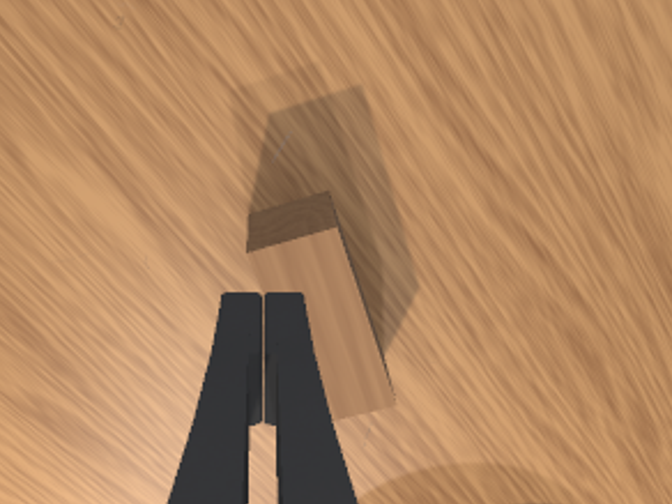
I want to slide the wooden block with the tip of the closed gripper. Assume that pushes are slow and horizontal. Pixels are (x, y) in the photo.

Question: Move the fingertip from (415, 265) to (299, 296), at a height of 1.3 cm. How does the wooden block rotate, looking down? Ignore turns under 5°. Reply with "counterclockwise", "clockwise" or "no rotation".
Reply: counterclockwise

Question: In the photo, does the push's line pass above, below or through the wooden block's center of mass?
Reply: Above it

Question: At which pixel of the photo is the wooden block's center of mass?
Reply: (323, 311)

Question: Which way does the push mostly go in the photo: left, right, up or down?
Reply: left
